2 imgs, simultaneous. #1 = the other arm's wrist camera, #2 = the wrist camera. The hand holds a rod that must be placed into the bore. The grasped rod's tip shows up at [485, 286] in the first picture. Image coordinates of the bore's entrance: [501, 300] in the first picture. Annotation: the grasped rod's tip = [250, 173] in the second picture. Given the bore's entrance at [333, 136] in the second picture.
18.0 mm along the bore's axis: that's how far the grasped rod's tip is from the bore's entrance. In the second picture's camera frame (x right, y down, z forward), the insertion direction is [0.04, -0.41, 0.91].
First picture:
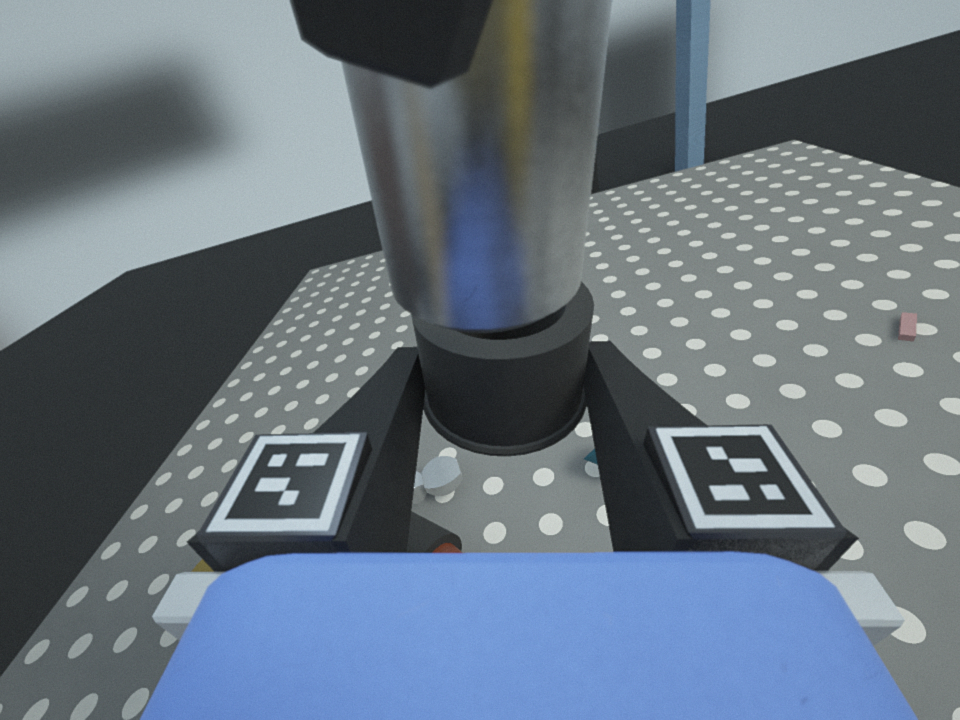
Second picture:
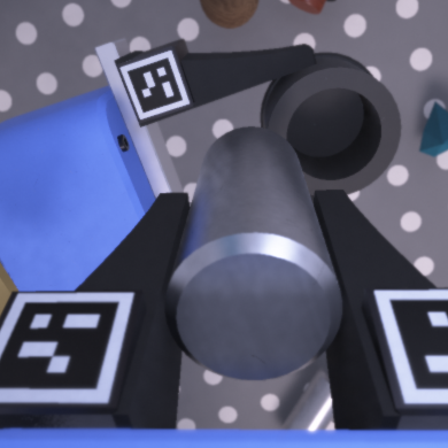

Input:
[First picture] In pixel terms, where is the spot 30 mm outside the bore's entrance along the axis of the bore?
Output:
[496, 146]
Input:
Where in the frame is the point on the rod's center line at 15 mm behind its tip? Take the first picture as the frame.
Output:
[479, 174]
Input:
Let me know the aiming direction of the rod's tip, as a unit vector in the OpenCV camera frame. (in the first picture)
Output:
[0.06, 0.76, 0.65]
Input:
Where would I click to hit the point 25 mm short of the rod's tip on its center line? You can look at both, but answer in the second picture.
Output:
[251, 211]
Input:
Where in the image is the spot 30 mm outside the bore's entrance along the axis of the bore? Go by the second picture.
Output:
[354, 169]
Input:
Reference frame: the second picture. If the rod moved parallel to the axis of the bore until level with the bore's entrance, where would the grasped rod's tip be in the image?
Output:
[250, 153]
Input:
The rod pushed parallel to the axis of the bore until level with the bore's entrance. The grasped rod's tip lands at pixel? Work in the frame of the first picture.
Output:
[490, 380]
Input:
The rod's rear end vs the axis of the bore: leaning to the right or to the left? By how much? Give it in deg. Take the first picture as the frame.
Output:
0 degrees
